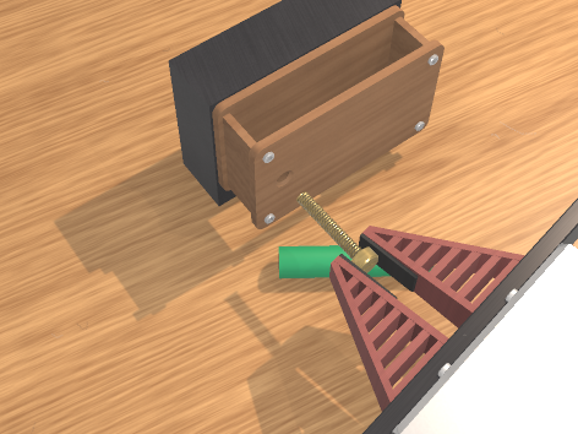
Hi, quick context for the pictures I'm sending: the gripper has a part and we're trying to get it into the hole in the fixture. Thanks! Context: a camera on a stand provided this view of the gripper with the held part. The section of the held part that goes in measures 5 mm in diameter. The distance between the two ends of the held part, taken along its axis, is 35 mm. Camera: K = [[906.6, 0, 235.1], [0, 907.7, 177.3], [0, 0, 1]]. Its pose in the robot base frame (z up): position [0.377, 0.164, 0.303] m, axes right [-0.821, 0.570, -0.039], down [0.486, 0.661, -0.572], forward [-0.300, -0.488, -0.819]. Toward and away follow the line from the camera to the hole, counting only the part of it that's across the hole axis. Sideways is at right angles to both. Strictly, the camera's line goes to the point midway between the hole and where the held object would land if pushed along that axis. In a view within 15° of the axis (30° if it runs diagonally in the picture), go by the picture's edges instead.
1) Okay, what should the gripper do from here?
Shift the part 1.0 mm away from the viewer. Then slide it straight in.

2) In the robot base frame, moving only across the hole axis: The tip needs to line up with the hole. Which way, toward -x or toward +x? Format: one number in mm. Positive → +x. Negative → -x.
-0.2

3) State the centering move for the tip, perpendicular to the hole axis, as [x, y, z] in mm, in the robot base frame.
[-0.2, 0.0, -1.0]

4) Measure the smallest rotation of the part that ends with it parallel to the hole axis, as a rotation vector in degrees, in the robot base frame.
[0, 0, -2]

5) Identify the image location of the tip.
[301, 196]

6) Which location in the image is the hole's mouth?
[284, 178]

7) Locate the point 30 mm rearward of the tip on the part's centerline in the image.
[358, 255]

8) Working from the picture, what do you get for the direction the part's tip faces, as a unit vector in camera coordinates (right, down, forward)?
[-0.60, -0.65, 0.48]

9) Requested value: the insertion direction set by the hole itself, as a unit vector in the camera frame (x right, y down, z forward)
[-0.57, -0.66, 0.49]

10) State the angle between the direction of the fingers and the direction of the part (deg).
8.8°

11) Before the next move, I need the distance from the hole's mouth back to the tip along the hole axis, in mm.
10.2 mm

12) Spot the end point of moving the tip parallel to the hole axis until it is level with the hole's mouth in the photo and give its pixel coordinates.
[284, 177]

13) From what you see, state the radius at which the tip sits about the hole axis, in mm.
1.0 mm
